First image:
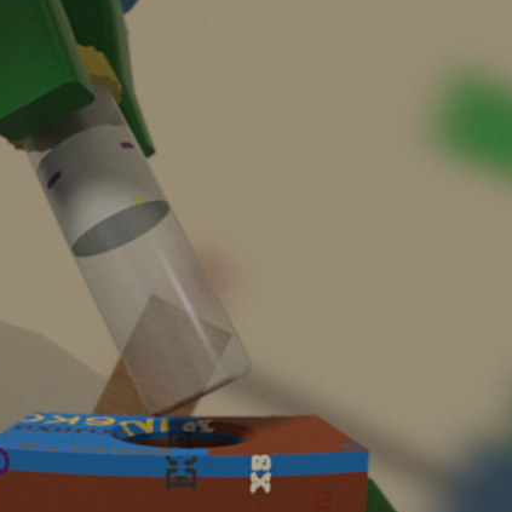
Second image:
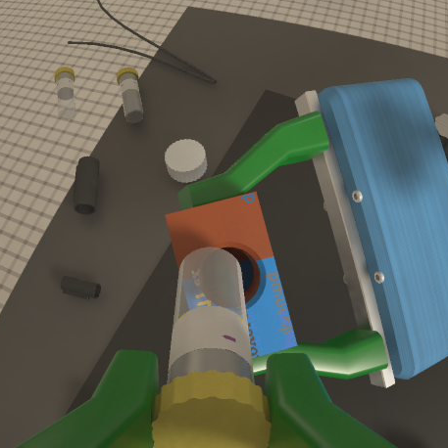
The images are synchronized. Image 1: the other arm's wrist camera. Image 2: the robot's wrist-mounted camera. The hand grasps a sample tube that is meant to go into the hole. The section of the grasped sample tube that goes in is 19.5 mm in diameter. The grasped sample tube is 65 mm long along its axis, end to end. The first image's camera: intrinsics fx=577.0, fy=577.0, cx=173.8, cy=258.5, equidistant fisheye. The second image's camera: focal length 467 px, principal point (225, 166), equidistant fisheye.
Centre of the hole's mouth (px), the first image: (183, 432)
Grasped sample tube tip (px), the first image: (204, 394)
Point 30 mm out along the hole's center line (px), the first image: (185, 245)
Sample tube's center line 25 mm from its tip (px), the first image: (139, 265)
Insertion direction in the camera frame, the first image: [-0.01, 0.99, -0.10]
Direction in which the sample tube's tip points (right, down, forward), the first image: [0.45, 0.87, -0.20]
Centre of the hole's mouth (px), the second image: (229, 277)
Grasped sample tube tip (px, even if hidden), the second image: (210, 272)
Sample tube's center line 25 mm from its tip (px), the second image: (210, 320)
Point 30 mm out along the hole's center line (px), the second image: (233, 284)
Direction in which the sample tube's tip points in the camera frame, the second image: [-0.03, -0.31, 0.95]
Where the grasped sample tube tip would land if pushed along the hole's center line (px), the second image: (210, 271)
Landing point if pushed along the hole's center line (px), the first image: (204, 426)

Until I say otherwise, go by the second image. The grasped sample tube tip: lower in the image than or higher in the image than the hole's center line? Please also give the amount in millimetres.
2.0 mm higher

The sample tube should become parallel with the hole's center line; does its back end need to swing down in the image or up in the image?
Up

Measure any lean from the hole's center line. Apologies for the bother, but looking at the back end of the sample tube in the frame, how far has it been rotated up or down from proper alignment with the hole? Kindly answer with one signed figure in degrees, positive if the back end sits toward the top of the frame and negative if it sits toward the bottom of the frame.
-28.2°
